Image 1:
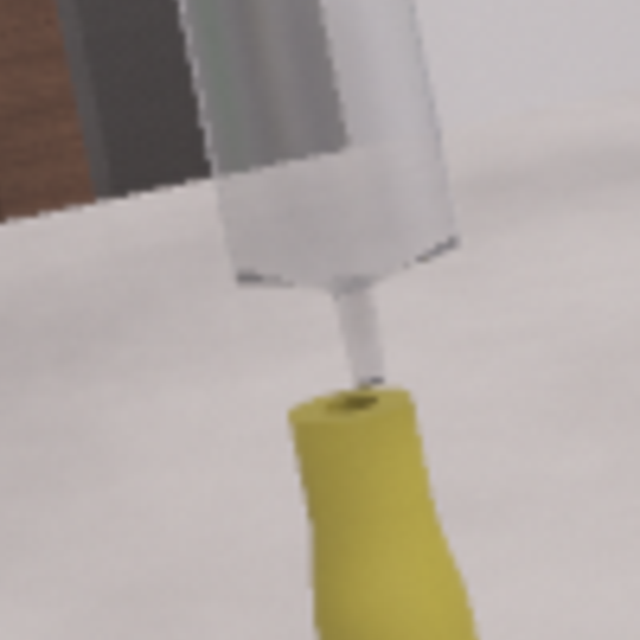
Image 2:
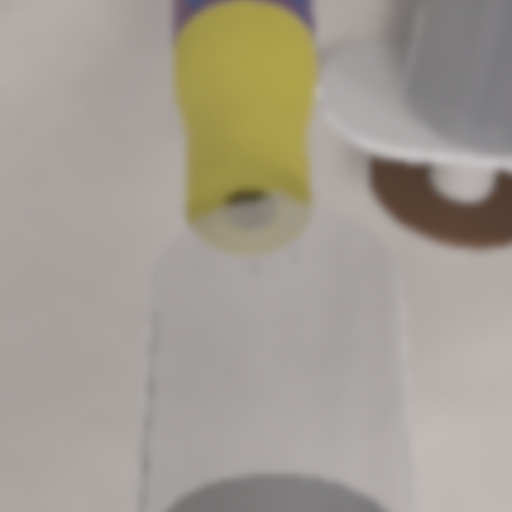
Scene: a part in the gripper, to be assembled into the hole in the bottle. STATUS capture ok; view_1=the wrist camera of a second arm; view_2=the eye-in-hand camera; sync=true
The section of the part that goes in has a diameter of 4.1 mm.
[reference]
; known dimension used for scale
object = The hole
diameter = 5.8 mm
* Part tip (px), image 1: [371, 382]
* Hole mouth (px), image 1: [349, 404]
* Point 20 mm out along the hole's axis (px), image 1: [310, 210]
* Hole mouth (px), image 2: [249, 209]
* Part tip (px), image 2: [275, 204]
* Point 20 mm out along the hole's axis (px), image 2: [253, 355]
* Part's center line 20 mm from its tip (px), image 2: [275, 354]
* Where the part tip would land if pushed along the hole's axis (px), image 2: [274, 187]
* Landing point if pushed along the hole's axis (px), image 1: [376, 408]

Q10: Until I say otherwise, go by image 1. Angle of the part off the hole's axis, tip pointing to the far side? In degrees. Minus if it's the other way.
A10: -2

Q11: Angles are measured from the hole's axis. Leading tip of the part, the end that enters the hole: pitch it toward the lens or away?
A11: Away

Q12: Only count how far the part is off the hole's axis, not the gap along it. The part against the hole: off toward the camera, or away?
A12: toward the camera

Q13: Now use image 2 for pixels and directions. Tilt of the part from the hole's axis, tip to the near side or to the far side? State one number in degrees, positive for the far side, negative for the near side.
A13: 0
